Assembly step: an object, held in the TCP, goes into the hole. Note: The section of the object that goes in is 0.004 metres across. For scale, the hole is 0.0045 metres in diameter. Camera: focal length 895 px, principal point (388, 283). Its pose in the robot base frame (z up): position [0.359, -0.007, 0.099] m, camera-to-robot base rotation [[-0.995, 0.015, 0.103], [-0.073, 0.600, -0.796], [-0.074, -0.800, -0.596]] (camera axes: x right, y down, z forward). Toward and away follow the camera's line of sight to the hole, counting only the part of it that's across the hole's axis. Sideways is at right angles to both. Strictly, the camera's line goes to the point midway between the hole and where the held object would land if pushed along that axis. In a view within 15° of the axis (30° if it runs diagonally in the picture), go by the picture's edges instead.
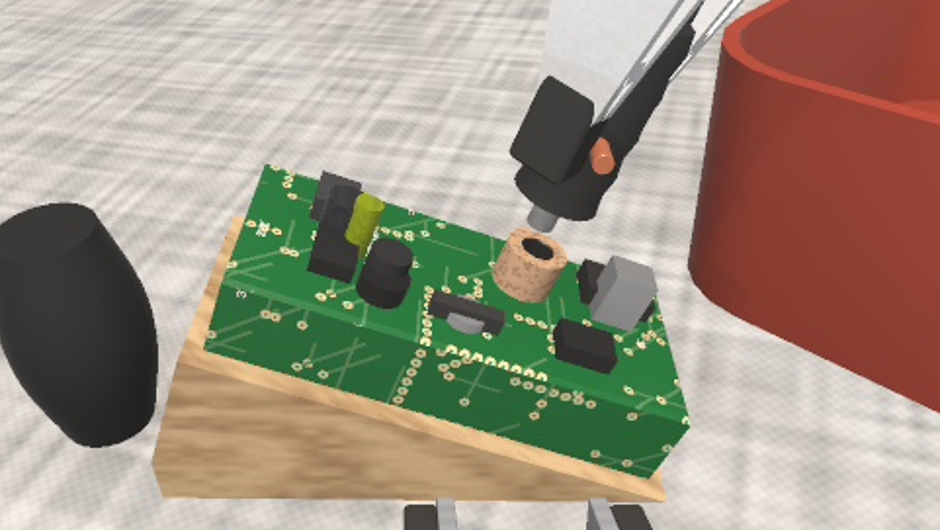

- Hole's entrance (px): (537, 248)
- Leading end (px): (539, 224)
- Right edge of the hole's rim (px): (552, 256)
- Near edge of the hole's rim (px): (534, 255)
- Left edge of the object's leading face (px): (526, 218)
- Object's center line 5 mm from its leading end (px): (554, 195)
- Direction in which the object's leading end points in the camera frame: [-0.33, 0.76, 0.56]
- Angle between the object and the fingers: 2 deg
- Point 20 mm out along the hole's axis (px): (603, 126)
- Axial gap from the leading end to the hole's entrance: 1.9 mm
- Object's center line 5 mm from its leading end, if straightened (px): (554, 196)
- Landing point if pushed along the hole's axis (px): (533, 235)

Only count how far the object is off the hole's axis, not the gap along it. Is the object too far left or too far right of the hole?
left

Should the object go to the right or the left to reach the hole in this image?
The right

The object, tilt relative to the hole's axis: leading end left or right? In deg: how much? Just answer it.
0 deg

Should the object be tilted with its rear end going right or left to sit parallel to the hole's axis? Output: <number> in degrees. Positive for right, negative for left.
0

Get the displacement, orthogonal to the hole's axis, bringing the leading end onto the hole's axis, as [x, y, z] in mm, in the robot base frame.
[-0.4, 3.1, -0.2]

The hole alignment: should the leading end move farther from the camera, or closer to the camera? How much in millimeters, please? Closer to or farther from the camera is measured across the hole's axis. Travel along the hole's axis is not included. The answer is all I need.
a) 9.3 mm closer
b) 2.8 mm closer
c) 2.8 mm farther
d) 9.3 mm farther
b

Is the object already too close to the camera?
No

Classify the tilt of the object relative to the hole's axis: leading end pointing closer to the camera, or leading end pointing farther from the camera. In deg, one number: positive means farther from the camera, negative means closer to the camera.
-2

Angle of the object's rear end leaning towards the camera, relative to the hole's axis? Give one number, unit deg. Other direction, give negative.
-2

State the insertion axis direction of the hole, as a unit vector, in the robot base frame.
[0.38, 0.00, -0.92]

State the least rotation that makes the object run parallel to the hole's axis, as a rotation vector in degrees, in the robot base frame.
[-2, 1, -1]

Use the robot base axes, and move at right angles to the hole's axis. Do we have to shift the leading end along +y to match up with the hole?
Yes

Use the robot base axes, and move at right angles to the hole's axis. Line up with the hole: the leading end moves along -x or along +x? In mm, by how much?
-x, 0.4 mm
